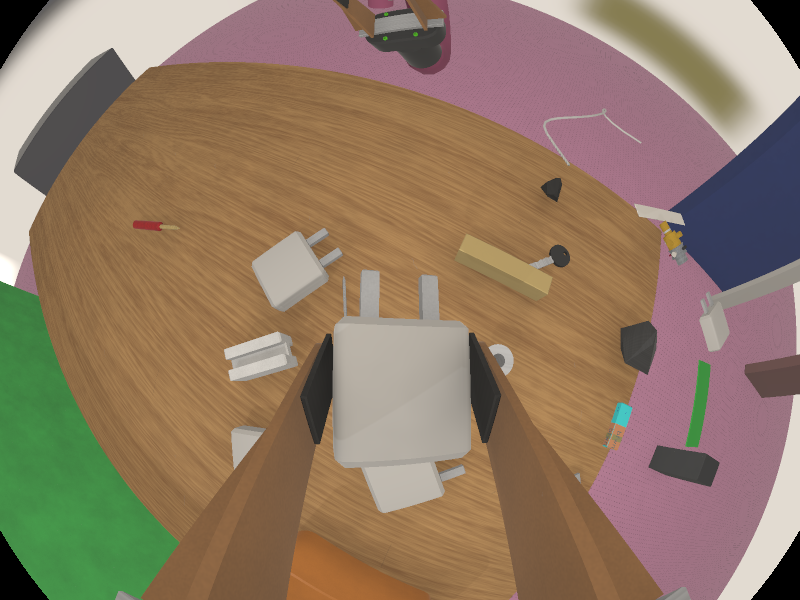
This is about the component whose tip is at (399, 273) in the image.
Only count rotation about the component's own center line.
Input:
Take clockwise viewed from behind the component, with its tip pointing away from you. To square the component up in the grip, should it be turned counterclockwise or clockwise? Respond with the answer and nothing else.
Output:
Counterclockwise

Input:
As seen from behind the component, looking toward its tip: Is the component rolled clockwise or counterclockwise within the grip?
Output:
Clockwise
